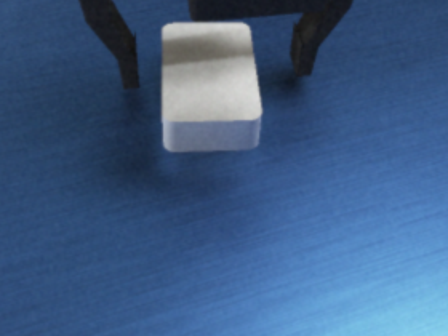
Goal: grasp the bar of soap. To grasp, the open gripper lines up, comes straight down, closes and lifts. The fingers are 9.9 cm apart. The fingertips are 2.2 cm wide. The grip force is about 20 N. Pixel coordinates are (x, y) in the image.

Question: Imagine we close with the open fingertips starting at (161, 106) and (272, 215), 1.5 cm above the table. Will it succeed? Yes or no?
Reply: No
